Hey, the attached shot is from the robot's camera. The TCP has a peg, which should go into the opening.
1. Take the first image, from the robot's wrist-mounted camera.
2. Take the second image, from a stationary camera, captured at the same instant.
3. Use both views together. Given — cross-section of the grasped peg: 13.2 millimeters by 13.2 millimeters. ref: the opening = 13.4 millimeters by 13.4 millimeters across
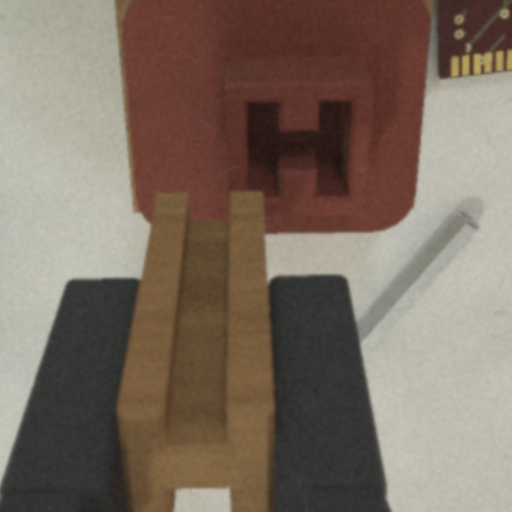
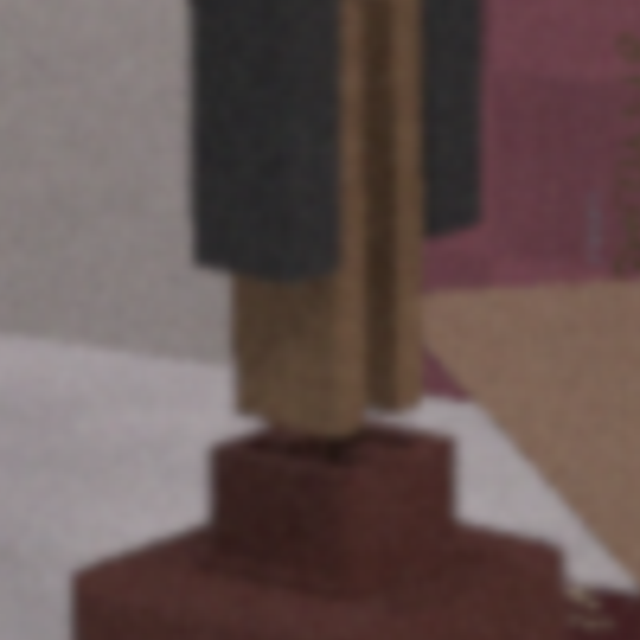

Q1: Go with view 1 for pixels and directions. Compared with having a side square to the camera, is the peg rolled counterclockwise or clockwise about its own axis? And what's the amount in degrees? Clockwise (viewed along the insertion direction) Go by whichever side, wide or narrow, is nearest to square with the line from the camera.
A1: 5° counterclockwise

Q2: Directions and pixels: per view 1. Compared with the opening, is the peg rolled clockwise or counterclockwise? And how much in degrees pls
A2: 0°

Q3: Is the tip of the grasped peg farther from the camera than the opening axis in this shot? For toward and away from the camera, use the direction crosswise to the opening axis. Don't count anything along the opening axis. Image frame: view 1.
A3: Yes

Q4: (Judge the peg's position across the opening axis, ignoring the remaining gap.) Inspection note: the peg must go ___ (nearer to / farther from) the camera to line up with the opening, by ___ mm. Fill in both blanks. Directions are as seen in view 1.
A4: Nearer to, 8 mm
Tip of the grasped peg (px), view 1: (211, 236)
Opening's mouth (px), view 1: (298, 152)
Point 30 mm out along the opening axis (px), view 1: (314, 271)
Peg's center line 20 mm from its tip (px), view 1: (206, 326)
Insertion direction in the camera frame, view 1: [0.00, -0.49, 0.87]
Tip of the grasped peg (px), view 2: (327, 414)
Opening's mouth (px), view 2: (332, 440)
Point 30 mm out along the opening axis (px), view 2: (328, 147)
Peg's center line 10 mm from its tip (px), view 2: (326, 315)
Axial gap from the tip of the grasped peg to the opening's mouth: 7 mm
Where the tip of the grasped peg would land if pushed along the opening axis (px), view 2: (328, 480)
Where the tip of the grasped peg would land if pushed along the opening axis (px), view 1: (213, 212)

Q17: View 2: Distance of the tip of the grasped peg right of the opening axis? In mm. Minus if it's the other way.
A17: -1
